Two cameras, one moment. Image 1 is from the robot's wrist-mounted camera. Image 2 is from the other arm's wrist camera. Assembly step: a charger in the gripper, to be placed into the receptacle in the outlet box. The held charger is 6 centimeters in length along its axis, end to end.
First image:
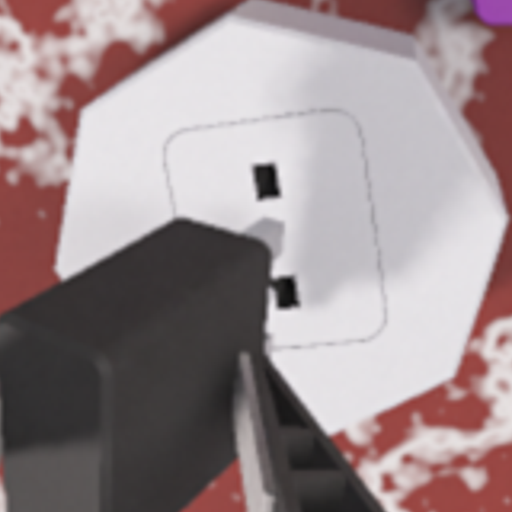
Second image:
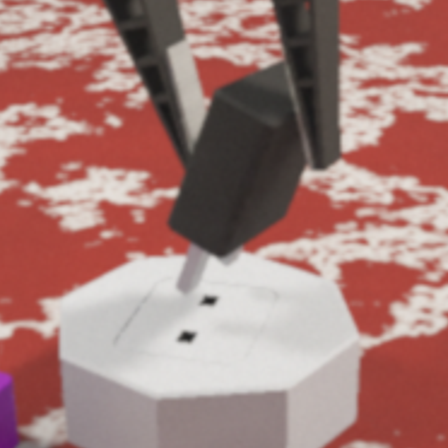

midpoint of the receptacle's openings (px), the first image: (276, 238)
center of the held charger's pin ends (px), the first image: (269, 291)
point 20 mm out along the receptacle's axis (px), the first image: (260, 281)
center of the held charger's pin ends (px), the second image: (206, 274)
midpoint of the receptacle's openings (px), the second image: (198, 318)
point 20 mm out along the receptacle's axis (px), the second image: (197, 252)
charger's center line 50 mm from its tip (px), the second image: (266, 121)
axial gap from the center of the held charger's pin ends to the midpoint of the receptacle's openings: 11 mm
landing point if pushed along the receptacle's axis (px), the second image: (207, 309)
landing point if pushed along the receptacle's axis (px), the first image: (277, 268)

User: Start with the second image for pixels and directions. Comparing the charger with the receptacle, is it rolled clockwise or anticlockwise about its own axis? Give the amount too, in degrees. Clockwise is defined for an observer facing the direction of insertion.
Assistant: clockwise, 14.8°

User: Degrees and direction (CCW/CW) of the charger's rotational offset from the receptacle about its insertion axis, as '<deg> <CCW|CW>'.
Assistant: 14.8 CW

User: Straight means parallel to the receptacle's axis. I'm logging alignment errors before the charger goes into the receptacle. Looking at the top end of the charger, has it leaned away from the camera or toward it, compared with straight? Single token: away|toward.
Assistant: toward

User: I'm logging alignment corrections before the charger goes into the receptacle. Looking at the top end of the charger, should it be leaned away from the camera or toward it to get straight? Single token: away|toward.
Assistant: away

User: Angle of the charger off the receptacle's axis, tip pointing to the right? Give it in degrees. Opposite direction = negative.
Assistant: -18.3

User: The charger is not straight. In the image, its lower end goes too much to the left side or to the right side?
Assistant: left

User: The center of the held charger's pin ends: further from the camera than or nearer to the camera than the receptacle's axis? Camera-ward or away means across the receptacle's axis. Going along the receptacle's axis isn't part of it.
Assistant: further

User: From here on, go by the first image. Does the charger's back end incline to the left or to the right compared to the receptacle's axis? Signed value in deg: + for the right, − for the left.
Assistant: -19.0

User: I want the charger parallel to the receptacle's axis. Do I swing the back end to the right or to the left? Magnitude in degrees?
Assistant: right, 19.0°
